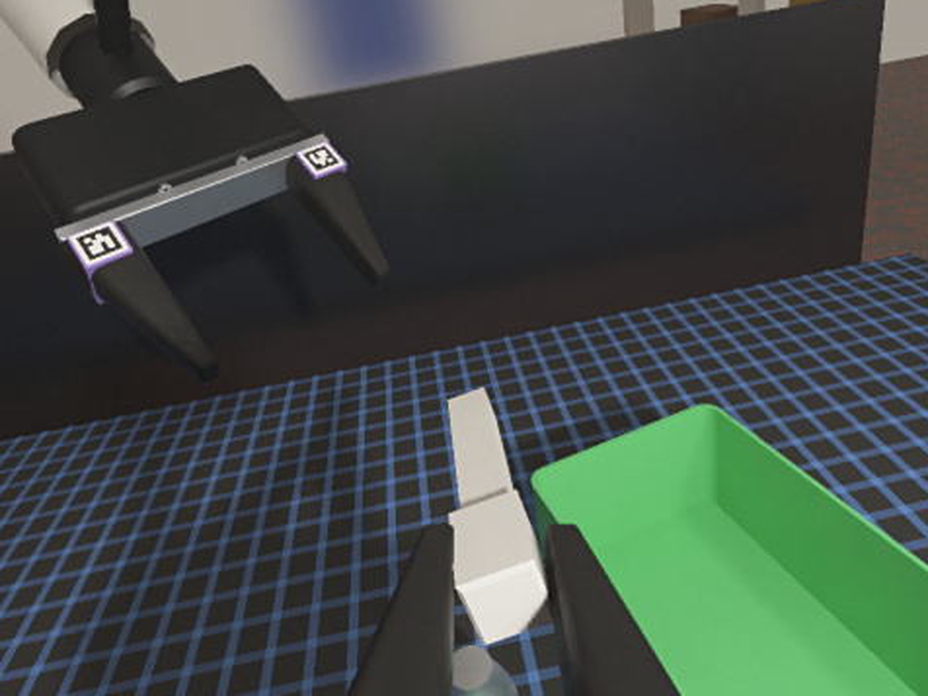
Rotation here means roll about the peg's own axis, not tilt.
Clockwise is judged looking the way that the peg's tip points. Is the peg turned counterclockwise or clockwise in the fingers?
counterclockwise

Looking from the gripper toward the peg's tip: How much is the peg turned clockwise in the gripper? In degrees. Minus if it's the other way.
-19.8

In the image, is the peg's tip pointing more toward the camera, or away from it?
away

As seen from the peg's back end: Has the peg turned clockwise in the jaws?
no
